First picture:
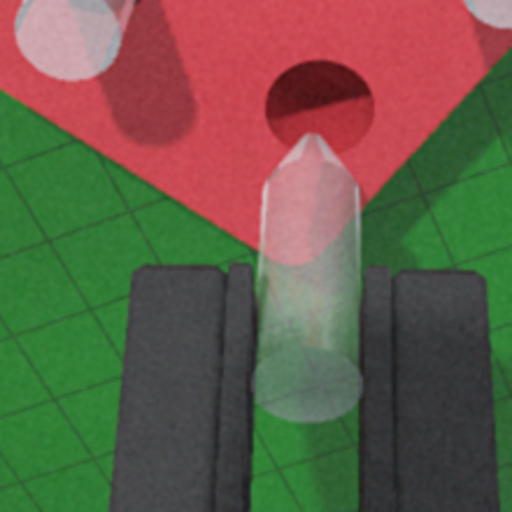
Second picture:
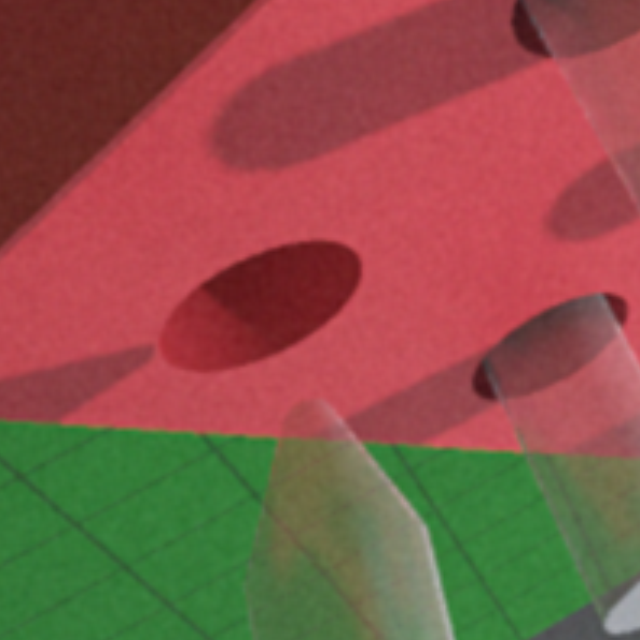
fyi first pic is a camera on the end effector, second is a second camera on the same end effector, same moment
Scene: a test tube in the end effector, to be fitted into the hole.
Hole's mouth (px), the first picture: [319, 109]
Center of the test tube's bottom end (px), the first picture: [312, 142]
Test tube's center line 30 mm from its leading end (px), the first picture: [308, 332]
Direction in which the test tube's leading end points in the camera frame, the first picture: [0.00, -0.60, 0.80]
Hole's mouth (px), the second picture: [263, 307]
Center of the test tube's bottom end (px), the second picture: [306, 410]
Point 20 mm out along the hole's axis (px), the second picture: [375, 596]
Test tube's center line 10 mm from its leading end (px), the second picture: [339, 568]
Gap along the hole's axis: 8.1 mm
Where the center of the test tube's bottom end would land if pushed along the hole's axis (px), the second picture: [263, 300]
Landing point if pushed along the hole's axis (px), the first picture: [313, 109]
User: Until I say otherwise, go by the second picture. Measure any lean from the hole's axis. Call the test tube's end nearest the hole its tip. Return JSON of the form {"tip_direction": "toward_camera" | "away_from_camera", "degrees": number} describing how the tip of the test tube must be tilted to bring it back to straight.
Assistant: {"tip_direction": "toward_camera", "degrees": 2}
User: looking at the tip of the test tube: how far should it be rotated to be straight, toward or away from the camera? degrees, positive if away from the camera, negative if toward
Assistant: -2°
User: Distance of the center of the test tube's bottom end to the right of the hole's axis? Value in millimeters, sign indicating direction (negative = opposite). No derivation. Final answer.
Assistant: 0.2
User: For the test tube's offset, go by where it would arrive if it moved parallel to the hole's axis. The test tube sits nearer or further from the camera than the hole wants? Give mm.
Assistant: Nearer, 0.8 mm.
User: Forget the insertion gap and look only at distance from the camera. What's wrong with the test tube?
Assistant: Too close to the camera.
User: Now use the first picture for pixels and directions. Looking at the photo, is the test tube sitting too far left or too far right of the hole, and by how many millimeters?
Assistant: Too far left, 0.8 mm
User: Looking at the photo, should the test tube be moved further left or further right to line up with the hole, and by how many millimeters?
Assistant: Further right, 0.8 mm
